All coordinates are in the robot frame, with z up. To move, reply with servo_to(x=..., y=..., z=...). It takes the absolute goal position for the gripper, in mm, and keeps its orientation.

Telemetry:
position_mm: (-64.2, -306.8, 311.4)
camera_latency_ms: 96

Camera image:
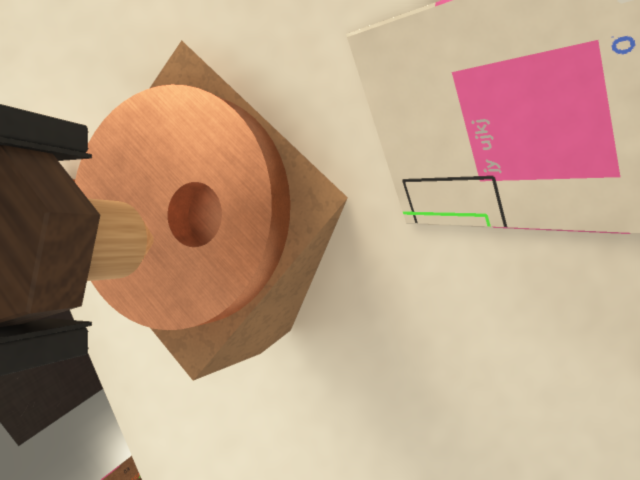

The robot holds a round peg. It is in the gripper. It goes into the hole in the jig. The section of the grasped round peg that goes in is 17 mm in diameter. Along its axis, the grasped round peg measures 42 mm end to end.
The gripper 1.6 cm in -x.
servo_to(x=-80.2, y=-306.8, z=311.4)
